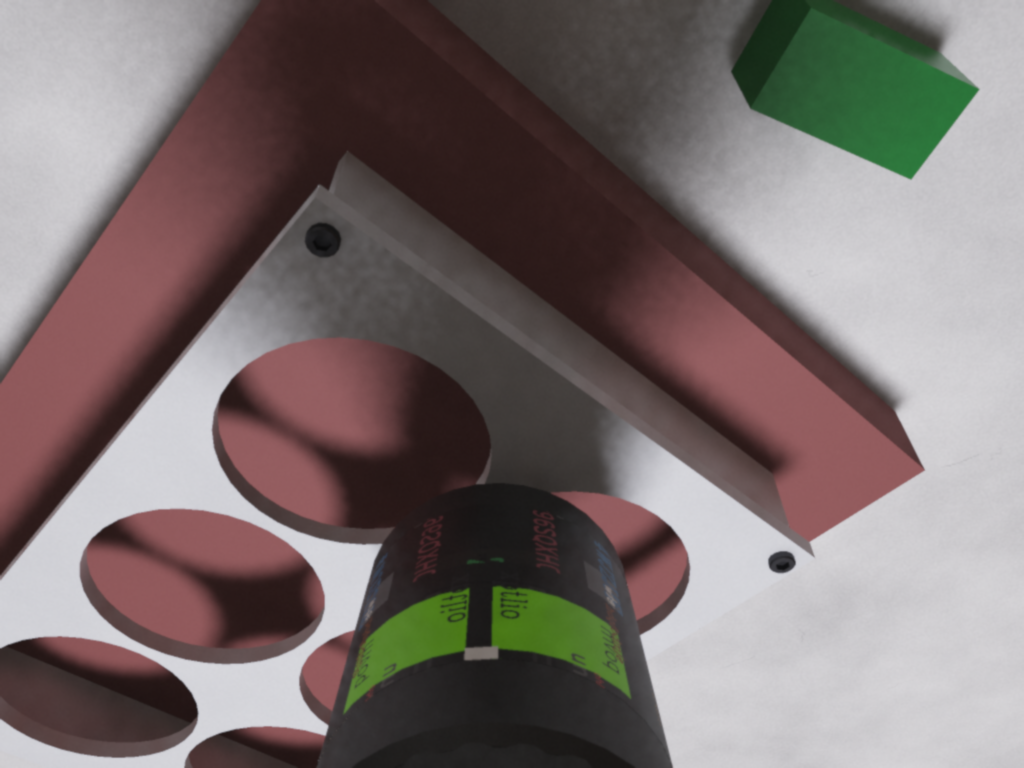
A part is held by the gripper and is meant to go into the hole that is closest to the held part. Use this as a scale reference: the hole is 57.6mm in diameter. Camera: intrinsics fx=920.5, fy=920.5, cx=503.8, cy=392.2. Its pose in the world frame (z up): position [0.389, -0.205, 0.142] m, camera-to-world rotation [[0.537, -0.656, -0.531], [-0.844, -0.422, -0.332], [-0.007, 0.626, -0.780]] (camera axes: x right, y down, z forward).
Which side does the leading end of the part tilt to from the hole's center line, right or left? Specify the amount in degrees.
1° left
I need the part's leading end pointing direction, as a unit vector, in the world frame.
[-0.30, -0.18, -0.94]
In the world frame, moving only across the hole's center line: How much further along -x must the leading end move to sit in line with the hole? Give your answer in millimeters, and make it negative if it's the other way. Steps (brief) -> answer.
Move right ≈ 15.5 mm, along [0.57, -0.82, 0.00]
Move to the far side ≈ 14.0 mm, along [-0.82, -0.57, 0.00]
x: 15.5 × 0.57 + 14.0 × -0.82 = -2.6 mm
Final answer: 2.6
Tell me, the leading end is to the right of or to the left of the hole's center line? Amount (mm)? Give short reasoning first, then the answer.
Leading end at (497, 597), hole at (566, 579)
Gap along the axis ≈ 16.3 mm
Pushed straight in, it lands at (498, 539)
Its miss has a component of 67.2 px left
Scale that way ≈ 4.35 px/mm
Offset = 67.2 / 4.35 = 15.4 mm
Final answer: 15.4 mm left
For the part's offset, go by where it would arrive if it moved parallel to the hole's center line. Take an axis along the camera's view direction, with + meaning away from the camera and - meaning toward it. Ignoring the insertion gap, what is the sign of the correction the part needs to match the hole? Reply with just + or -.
+
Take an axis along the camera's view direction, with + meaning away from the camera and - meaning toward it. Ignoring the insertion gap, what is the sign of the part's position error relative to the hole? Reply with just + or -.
-
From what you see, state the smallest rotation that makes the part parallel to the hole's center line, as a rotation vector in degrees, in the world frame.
[11, -18, 0]
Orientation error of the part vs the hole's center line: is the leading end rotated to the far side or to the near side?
far side
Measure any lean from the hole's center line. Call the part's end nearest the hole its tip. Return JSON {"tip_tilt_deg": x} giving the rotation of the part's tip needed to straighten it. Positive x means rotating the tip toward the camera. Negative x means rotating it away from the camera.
{"tip_tilt_deg": 20}
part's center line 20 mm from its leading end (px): (496, 652)
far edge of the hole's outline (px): (565, 652)
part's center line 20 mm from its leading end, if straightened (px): (496, 679)
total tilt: 21°
